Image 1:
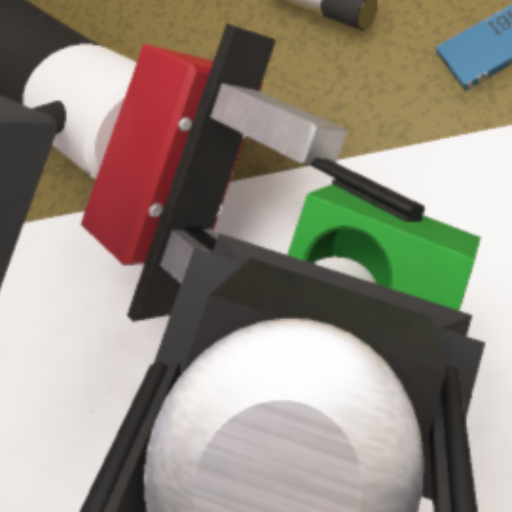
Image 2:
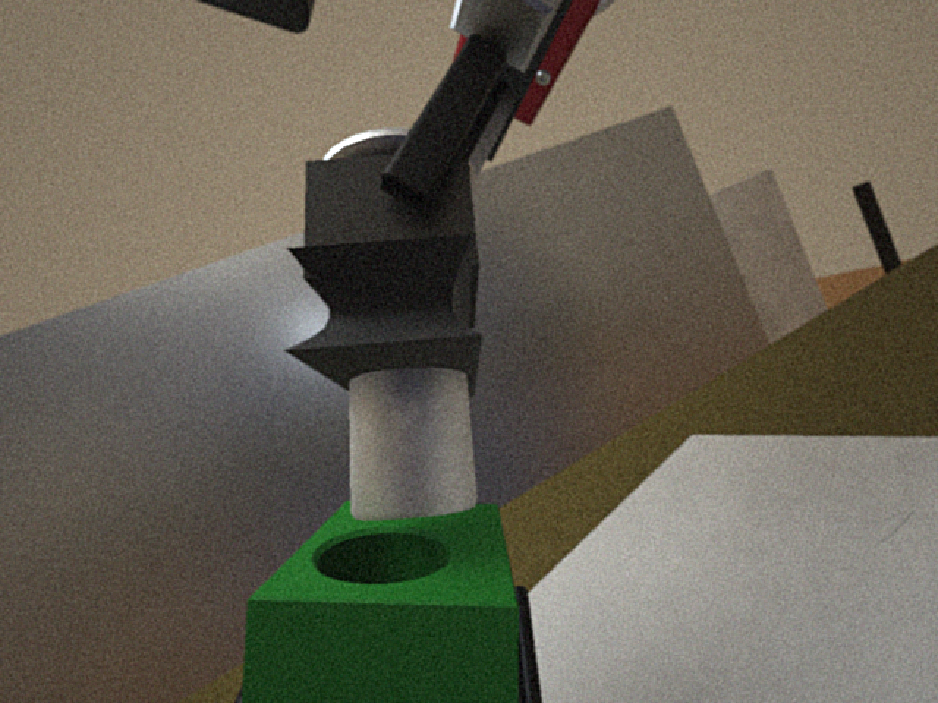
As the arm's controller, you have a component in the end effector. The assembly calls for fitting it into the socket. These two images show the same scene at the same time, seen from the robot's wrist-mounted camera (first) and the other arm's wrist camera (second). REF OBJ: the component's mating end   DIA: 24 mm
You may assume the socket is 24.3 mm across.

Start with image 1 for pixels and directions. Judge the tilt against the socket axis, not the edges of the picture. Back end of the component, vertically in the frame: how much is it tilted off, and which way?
2°, up
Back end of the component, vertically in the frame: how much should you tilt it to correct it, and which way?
2°, down
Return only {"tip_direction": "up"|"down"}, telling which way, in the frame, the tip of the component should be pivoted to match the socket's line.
{"tip_direction": "up"}
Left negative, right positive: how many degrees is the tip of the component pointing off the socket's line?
-13°
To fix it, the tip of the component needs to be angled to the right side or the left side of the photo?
It needs to be angled to the right side.
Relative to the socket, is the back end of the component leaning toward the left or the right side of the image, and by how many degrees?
Toward the right side, 13 degrees
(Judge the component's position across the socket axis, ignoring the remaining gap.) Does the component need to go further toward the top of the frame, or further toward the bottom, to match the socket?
Further toward the top
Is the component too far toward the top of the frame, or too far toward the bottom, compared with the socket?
Too far toward the bottom
